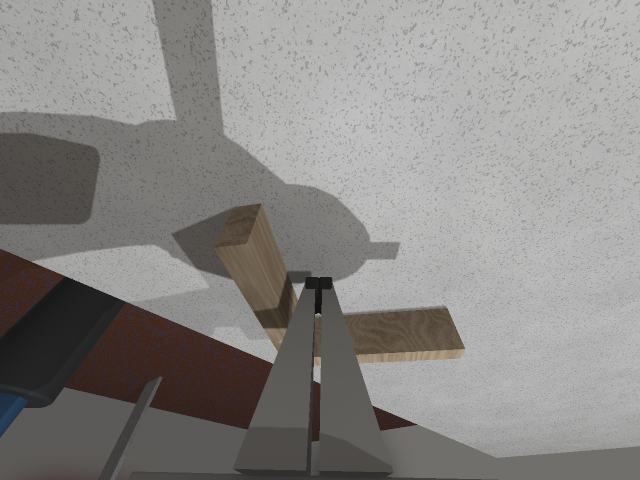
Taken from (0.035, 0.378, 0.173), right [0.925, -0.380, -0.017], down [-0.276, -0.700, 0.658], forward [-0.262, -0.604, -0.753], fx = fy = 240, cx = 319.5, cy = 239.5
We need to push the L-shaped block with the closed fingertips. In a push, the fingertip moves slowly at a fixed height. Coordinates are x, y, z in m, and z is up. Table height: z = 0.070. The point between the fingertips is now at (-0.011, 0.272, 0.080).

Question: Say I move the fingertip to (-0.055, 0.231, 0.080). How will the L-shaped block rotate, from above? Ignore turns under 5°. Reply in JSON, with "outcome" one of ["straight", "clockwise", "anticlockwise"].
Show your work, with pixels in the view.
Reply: The push goes from (319, 281) to (285, 326).
In the view, it goes mostly down.
The center of mass is at (327, 319). Projected to the push's height, it's at (327, 312).
The push's line passes left of the center of mass.
Pushing down, left of the center of mass, turns it counterclockwise.
Answer: {"outcome": "anticlockwise"}

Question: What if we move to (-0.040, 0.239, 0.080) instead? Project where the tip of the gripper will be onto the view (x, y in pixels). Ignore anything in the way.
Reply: (299, 318)
